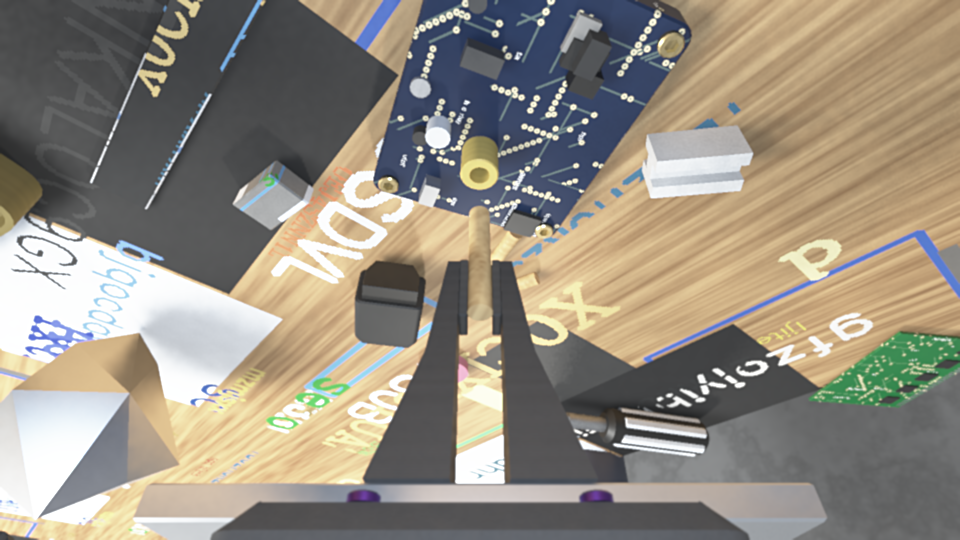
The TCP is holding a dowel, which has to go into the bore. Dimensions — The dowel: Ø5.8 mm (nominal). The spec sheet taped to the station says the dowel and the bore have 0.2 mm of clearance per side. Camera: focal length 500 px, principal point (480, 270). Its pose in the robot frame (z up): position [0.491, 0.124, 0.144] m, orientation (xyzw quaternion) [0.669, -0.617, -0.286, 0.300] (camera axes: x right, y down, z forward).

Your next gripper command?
Tilt the dowel's tail end 6° away from the camera, pivoting on its leading end. Move the dowel 2 mm toward the camera. Then push it straight in.
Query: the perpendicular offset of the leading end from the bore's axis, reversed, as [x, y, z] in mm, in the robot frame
[2.3, 0.4, 0.0]
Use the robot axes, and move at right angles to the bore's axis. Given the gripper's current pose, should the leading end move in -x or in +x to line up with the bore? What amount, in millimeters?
+x, 2 mm
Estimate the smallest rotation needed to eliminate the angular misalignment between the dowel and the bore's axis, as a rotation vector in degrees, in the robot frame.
[-1, -6, 0]
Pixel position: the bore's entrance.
(479, 175)
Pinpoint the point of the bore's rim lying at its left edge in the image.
(469, 175)
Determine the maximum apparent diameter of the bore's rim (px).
21 px
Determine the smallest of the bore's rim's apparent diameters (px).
16 px
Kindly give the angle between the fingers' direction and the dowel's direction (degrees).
6°
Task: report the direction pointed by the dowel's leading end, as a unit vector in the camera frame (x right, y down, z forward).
[0.00, -0.68, 0.74]
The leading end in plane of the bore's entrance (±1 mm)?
no
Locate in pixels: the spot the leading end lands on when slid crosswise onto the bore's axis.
(478, 208)
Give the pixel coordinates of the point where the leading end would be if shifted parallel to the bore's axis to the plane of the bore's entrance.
(480, 181)
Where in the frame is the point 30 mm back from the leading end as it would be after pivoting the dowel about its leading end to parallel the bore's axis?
(477, 297)
